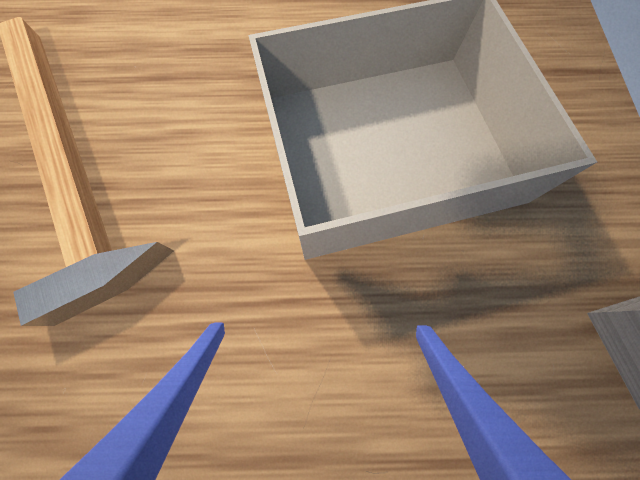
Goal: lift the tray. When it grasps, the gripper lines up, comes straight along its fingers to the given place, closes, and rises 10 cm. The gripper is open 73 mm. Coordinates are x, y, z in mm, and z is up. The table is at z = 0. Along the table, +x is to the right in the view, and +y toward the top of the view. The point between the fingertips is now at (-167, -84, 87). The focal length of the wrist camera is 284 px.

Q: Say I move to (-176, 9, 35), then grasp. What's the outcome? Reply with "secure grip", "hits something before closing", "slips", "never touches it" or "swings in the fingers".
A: secure grip
